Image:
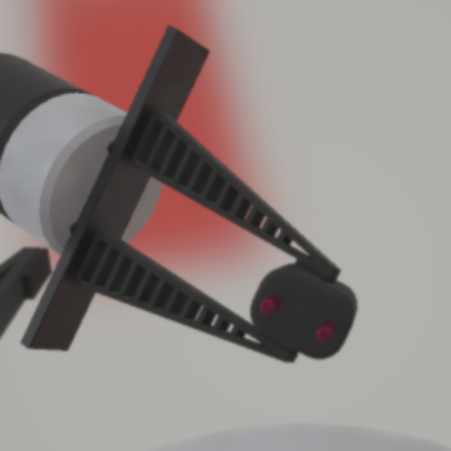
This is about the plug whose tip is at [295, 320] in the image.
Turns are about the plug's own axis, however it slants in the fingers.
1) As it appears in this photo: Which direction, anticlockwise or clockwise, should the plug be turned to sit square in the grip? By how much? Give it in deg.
clockwise, 1°
